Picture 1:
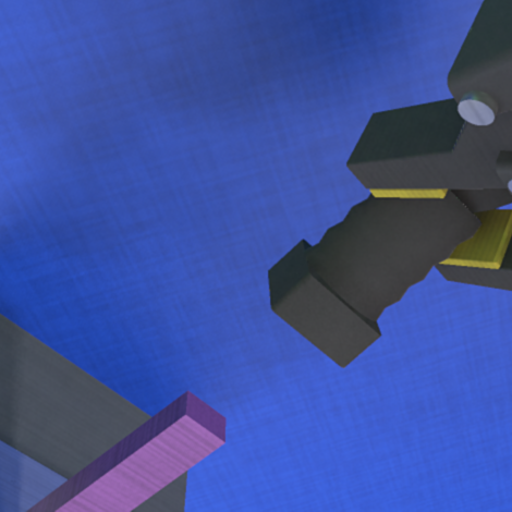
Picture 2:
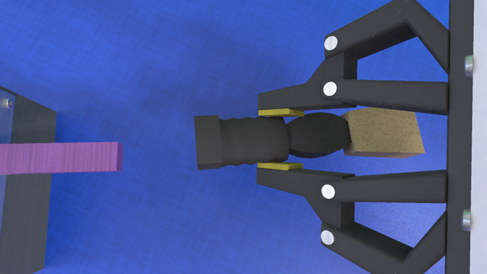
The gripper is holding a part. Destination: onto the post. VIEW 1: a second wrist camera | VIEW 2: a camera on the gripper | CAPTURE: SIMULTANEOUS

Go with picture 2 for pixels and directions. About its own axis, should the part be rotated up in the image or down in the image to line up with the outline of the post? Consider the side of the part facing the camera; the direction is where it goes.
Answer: down
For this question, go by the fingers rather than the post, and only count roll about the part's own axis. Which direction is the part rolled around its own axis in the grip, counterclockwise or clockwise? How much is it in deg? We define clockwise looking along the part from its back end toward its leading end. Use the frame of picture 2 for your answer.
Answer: clockwise, 14°
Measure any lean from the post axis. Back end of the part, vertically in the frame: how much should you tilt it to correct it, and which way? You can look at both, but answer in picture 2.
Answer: 3°, down
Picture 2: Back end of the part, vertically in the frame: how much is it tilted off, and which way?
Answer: 3°, up
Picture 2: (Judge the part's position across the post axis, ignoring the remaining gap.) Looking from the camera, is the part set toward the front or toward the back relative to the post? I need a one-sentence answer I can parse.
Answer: It is set toward the back.
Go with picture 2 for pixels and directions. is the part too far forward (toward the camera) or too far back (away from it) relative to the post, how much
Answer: too far back, 1 mm
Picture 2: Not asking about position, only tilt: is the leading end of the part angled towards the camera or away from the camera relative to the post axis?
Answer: towards
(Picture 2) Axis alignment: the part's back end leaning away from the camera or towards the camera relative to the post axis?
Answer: away
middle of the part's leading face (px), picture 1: [304, 319]
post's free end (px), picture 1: [206, 416]
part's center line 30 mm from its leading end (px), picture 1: [422, 213]
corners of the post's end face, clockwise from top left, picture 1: [188, 390], [225, 418], [225, 442], [185, 414]
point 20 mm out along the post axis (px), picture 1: [283, 359]
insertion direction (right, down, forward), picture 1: [-0.78, 0.60, 0.16]
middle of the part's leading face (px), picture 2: [195, 144]
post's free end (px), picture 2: [119, 157]
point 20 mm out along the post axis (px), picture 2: [172, 155]
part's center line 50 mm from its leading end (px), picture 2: [314, 136]
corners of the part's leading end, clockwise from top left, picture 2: [193, 115], [194, 126], [197, 170], [197, 165]
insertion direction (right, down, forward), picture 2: [-1.00, 0.02, -0.08]
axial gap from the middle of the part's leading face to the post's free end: 29 mm
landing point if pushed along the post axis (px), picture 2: [120, 145]
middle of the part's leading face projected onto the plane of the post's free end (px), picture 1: [190, 403]
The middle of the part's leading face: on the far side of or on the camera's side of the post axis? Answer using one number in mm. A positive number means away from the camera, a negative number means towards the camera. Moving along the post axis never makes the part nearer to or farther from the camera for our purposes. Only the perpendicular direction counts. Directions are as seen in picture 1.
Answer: -2
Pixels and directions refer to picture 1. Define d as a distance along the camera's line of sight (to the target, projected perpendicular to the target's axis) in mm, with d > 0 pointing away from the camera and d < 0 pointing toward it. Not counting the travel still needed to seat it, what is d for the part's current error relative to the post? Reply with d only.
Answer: -2
